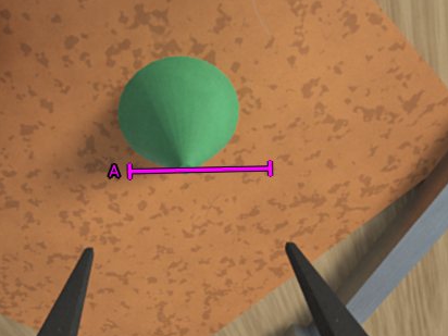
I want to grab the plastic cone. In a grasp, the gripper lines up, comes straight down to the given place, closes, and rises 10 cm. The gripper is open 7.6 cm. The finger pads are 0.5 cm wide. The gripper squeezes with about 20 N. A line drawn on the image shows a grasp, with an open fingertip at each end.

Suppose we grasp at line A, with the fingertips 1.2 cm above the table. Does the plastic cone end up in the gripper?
No
